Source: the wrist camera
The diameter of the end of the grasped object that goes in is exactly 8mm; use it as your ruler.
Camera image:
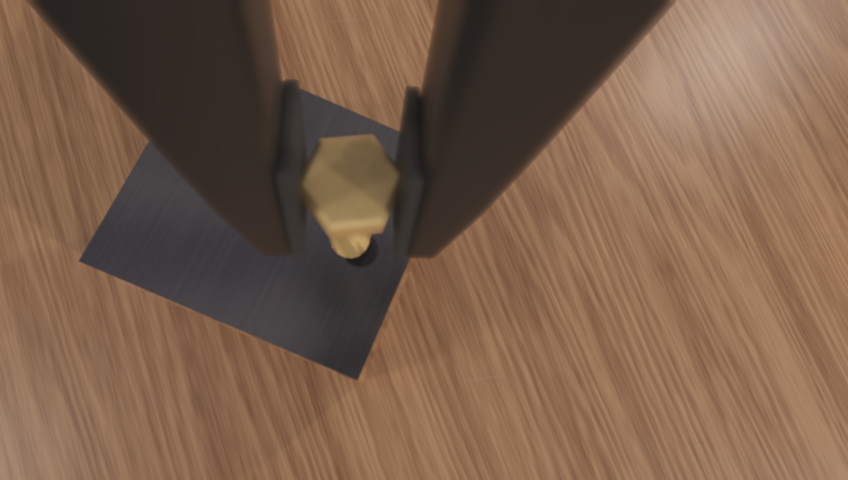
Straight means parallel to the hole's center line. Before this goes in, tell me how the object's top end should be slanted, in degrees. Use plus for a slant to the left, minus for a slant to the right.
+2°

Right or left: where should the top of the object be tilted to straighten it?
left

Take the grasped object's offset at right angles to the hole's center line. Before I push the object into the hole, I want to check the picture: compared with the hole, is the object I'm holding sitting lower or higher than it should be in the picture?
lower

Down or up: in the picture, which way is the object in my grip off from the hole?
down

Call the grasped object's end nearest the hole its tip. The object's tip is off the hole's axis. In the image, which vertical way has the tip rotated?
Up

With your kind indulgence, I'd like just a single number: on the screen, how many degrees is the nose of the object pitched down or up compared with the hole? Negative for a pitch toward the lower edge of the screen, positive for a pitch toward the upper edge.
+2°

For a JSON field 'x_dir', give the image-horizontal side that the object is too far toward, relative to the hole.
left
